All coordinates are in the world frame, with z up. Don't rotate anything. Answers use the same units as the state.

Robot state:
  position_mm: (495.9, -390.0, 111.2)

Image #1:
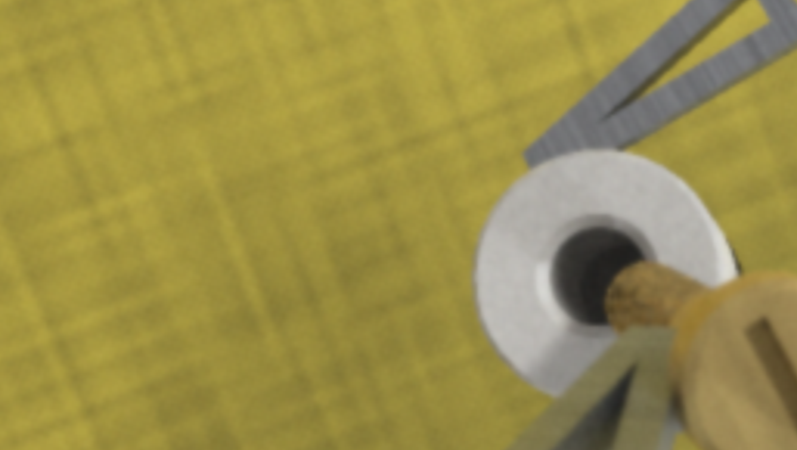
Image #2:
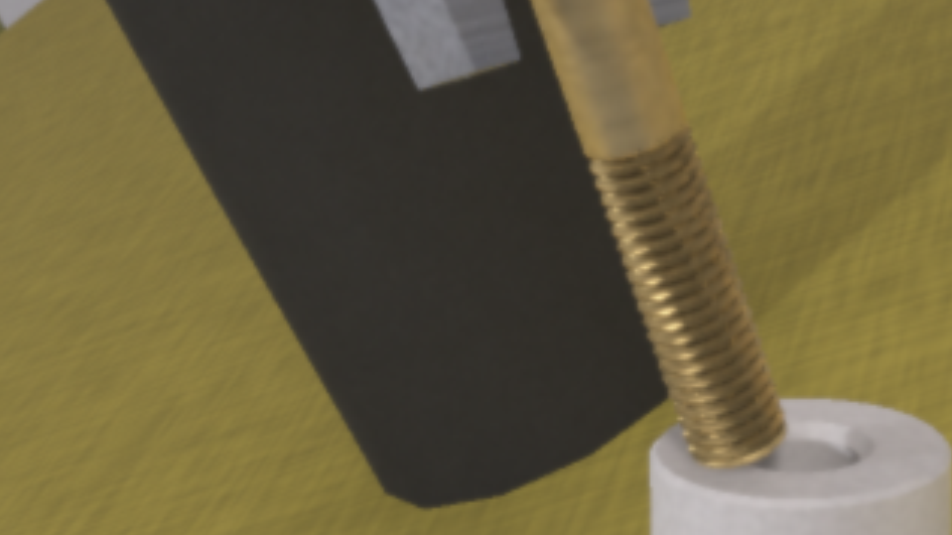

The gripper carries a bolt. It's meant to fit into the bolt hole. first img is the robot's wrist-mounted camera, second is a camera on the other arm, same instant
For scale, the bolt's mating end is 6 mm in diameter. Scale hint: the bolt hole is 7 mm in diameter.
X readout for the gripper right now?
495.9
